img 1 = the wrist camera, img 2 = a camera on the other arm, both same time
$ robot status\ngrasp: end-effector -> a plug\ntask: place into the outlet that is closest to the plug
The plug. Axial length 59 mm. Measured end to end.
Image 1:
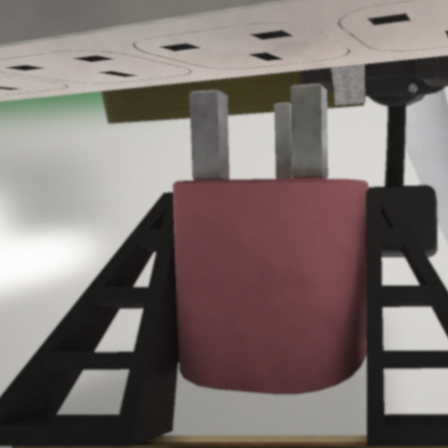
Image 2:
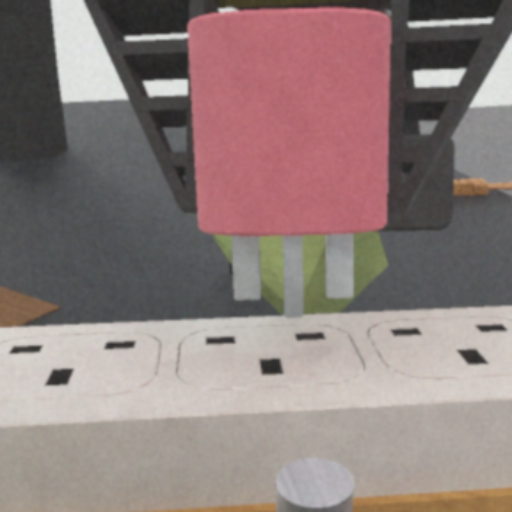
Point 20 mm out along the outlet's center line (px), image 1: [256, 139]
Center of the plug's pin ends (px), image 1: [276, 99]
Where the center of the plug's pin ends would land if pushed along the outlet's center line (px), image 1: [272, 47]
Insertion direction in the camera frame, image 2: [0.01, 0.92, 0.38]
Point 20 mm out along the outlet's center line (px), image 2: [266, 270]
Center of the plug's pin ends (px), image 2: [293, 306]
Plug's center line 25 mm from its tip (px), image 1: [278, 209]
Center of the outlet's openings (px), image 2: [268, 353]
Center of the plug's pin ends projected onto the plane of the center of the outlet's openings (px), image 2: [294, 351]

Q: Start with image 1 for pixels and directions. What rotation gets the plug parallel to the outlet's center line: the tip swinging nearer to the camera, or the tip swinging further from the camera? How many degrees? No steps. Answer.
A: 5° nearer
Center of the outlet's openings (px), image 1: [249, 50]

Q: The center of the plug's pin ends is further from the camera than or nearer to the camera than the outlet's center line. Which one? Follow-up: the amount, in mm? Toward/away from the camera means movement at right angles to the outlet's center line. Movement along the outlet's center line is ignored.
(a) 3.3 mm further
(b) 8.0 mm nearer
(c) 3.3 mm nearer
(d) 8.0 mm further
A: c
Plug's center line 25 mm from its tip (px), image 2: [291, 194]

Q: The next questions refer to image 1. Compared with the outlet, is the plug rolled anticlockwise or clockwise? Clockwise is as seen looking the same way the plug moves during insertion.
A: Clockwise

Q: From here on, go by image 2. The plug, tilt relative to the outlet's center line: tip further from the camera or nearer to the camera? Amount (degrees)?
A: 6° nearer

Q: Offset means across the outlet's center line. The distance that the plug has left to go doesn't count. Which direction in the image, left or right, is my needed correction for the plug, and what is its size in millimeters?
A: Left, 6.0 mm

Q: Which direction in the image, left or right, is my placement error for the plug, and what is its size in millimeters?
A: Right, 6.0 mm
